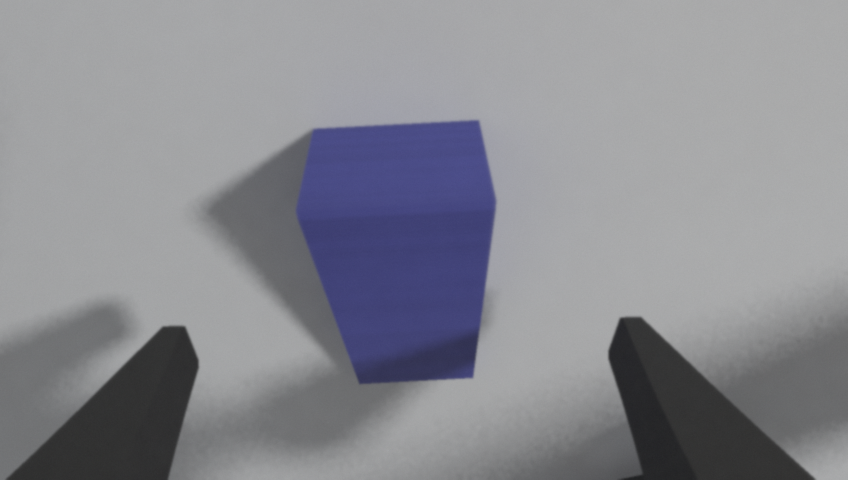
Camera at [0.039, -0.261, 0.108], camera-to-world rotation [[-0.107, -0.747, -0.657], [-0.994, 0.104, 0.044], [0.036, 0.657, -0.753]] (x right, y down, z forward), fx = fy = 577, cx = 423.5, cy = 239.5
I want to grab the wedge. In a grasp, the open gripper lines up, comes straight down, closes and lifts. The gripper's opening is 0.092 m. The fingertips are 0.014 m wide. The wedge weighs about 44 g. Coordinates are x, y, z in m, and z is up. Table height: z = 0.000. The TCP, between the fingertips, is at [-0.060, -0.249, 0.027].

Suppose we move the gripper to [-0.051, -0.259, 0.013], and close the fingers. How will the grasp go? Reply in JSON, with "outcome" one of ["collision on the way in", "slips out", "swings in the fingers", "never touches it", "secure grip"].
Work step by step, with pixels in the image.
Open fingertips: [238, 265] and [644, 258]
Their height above the table: 0.013 m
Way in: clear.
The fingers overlap it by 0.010 m from their tips.
Width at the pads: 0.034 m
Once gripped, the pads press on it head-on.
Weight: about 44 g
Center of mass: [405, 265], 0.004 m horizontally from the middle of where it's gripped
The pads can hold that.
Answer: {"outcome": "secure grip"}

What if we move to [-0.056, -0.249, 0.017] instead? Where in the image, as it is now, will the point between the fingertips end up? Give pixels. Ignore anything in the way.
[403, 293]

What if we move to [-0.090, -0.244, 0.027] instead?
[401, 416]

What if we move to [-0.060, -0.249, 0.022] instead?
[405, 320]

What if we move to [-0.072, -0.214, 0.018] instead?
[267, 357]

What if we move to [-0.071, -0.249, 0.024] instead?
[411, 357]

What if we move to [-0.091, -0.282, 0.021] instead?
[545, 383]

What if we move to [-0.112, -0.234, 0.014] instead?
[375, 420]

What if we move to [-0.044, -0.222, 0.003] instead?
[278, 228]
